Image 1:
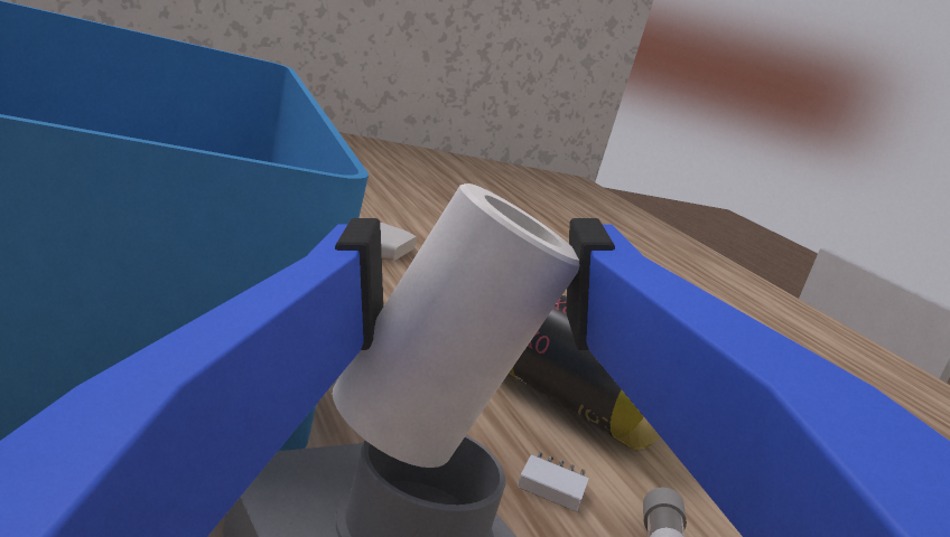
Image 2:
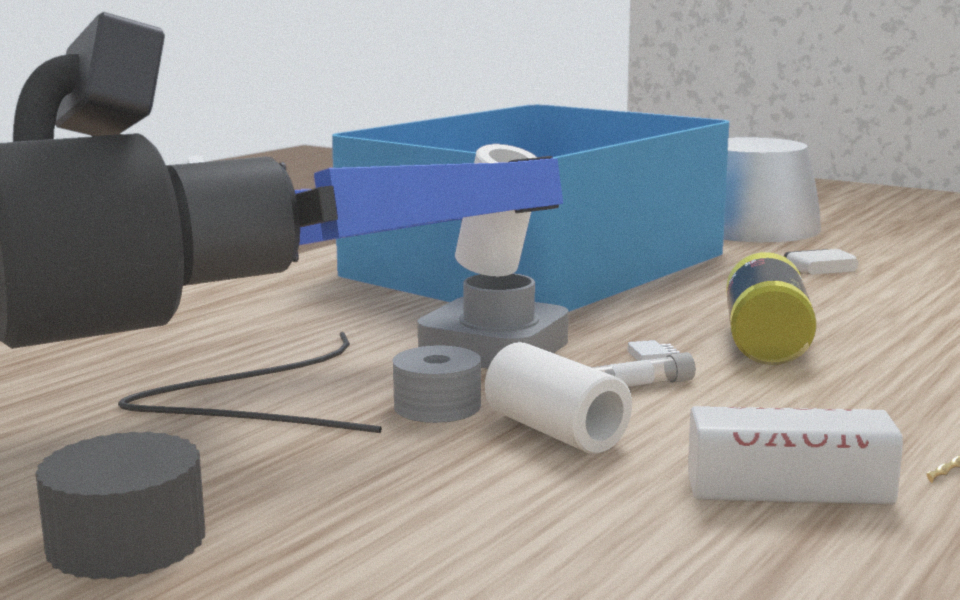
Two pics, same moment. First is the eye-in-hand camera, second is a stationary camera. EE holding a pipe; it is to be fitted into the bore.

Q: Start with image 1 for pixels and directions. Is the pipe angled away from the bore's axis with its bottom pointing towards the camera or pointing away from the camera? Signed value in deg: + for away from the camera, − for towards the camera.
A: -4
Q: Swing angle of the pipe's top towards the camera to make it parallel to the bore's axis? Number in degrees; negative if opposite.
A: 4
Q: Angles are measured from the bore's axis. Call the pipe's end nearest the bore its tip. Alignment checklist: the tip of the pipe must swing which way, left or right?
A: right
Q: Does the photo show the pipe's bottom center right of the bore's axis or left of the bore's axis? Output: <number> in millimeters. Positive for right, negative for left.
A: -10.9
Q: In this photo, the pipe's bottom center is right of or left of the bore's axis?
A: left
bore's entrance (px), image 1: (434, 461)
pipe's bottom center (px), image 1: (392, 420)
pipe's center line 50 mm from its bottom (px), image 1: (522, 223)
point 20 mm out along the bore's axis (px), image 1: (458, 380)
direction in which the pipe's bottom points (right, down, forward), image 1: [-0.53, 0.82, 0.21]
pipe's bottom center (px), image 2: (486, 260)
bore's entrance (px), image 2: (499, 281)
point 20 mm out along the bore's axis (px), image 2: (498, 237)
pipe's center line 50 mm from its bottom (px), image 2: (509, 158)
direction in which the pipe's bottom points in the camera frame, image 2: [-0.19, 0.86, 0.48]
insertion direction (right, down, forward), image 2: [0.01, 0.96, 0.27]
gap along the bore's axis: 7.3 mm
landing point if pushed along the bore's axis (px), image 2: (486, 276)
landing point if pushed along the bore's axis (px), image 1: (385, 449)
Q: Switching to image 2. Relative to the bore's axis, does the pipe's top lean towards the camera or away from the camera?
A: towards
